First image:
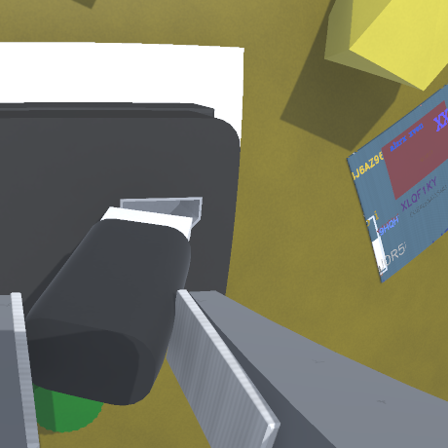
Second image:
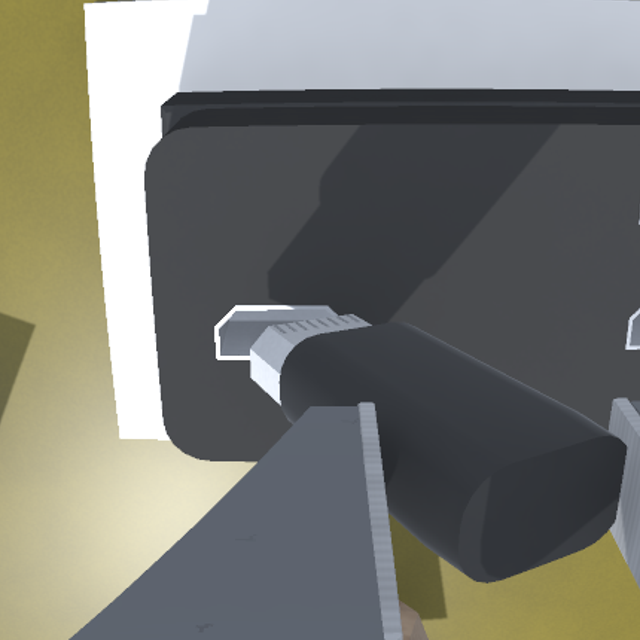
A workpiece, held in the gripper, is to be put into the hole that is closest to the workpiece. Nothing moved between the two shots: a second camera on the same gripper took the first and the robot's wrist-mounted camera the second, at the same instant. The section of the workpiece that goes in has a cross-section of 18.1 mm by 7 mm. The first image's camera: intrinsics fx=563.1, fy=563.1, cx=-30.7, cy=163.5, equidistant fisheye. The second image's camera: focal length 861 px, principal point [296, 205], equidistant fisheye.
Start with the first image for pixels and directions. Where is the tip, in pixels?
[149, 227]
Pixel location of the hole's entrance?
[161, 216]
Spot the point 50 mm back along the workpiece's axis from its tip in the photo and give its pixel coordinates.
[87, 355]
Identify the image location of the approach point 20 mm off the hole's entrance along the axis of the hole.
[191, 245]
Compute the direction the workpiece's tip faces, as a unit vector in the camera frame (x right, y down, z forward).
[0.45, -0.25, 0.86]
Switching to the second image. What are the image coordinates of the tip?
[310, 343]
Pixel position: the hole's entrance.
[281, 332]
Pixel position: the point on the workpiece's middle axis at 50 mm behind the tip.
[536, 500]
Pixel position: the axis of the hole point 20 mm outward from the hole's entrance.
[274, 397]
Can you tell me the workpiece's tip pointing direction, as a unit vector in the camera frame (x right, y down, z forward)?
[-0.40, -0.15, 0.90]
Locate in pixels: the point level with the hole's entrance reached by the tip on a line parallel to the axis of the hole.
[311, 328]
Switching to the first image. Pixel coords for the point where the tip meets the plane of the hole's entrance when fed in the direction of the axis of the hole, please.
[143, 219]
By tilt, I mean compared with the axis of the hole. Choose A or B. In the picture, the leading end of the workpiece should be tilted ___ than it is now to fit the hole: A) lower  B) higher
A
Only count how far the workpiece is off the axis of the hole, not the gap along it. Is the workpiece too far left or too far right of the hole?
left
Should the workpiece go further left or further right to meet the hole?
right
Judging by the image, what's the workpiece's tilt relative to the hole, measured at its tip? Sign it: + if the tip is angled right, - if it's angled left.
25°
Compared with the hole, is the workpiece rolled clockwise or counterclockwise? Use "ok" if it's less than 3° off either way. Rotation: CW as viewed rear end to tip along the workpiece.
ok
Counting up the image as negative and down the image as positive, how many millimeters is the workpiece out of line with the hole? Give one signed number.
+0.8 mm
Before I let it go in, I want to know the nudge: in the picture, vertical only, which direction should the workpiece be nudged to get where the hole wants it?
Up
